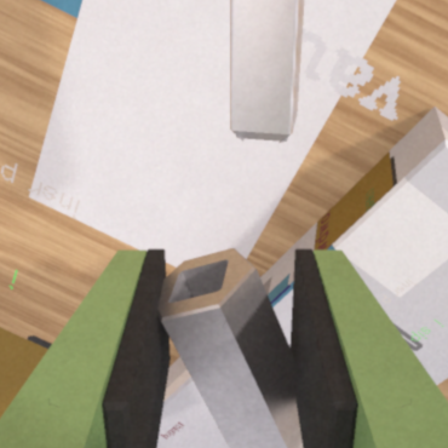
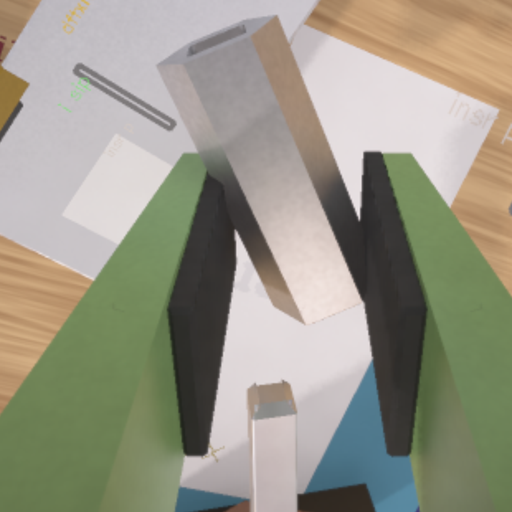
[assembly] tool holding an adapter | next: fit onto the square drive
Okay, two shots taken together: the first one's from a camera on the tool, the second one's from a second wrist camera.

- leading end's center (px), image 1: [199, 280]
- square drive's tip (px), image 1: [264, 133]
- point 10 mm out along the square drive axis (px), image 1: [261, 215]
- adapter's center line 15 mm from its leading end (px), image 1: [243, 372]
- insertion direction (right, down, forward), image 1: [0.00, -0.85, -0.52]
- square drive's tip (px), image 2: [271, 392]
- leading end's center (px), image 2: [325, 286]
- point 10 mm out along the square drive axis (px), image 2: [270, 331]
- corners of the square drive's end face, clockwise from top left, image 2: [250, 382], [286, 377], [292, 403], [255, 408]
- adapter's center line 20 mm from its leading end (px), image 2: [266, 152]
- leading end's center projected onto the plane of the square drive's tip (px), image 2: [324, 402]
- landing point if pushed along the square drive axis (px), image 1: [194, 140]
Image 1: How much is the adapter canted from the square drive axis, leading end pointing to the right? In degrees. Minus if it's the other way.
-21
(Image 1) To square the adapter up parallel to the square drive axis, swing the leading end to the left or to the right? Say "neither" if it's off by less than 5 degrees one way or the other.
right
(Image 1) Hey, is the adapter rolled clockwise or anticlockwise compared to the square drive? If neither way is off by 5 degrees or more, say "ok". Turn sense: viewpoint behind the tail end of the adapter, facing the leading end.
ok
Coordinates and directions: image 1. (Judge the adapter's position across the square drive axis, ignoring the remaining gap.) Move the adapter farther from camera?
Yes
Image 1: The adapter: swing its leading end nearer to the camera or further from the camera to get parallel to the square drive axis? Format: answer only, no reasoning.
nearer
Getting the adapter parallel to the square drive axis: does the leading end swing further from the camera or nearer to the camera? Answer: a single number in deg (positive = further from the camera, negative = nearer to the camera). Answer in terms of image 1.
-5
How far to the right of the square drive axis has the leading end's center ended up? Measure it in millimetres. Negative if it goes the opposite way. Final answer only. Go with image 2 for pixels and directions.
7
